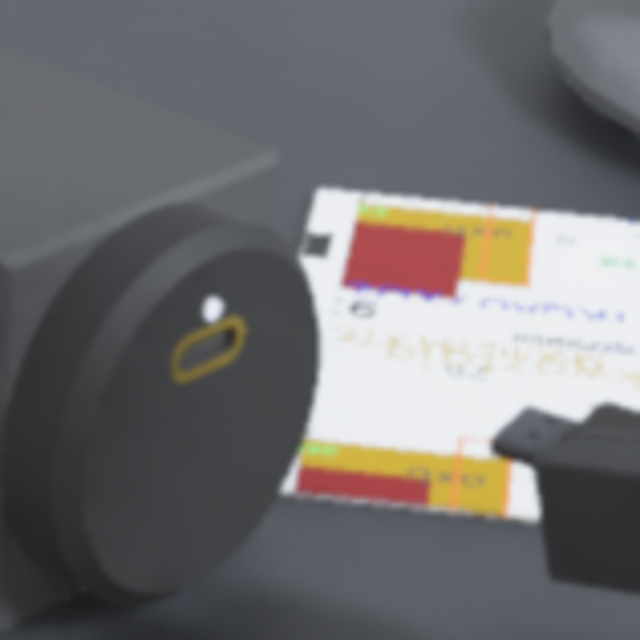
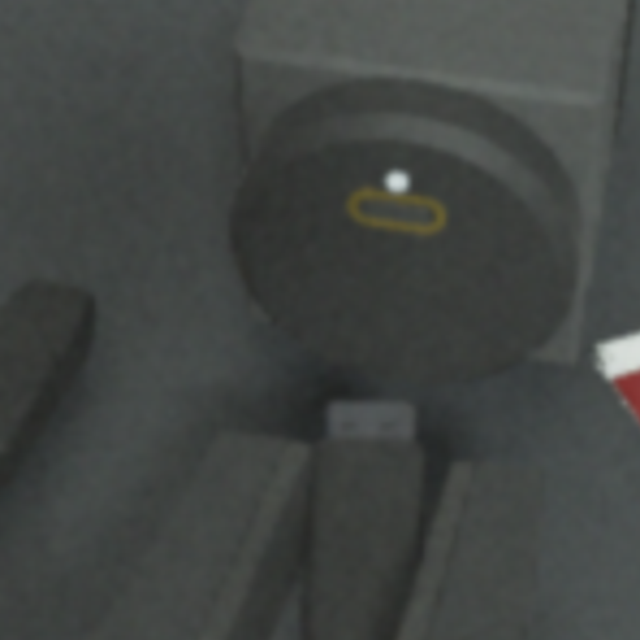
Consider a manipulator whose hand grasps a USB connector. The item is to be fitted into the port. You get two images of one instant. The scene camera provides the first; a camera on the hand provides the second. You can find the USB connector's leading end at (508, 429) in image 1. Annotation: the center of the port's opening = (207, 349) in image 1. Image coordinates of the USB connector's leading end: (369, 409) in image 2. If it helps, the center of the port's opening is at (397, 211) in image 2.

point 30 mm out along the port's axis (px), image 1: (461, 453)
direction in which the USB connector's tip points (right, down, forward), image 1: [-0.88, -0.26, 0.39]
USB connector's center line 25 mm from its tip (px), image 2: (363, 613)
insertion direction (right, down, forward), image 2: [0.07, -0.69, 0.72]
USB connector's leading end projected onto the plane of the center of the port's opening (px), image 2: (425, 197)
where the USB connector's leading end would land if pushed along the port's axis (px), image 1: (230, 316)

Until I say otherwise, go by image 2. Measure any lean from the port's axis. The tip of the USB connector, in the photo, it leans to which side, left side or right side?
left

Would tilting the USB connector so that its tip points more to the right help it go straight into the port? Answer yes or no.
yes

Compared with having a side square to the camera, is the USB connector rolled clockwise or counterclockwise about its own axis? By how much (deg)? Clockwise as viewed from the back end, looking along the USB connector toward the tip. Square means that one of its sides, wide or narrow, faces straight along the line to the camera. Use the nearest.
counterclockwise, 3 degrees

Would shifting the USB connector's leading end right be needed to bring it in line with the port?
no

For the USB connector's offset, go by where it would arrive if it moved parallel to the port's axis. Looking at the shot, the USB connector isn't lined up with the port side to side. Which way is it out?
Right

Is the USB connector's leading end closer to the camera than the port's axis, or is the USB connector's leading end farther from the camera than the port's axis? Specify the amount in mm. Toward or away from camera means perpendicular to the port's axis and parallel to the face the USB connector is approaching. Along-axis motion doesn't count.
closer, 3.0 mm

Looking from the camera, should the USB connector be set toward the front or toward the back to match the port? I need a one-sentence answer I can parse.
It should be set toward the back.

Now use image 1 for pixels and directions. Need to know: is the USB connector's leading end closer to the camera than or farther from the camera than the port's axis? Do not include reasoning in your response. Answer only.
farther

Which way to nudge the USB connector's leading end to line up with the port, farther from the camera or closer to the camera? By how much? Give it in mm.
closer, 1.4 mm
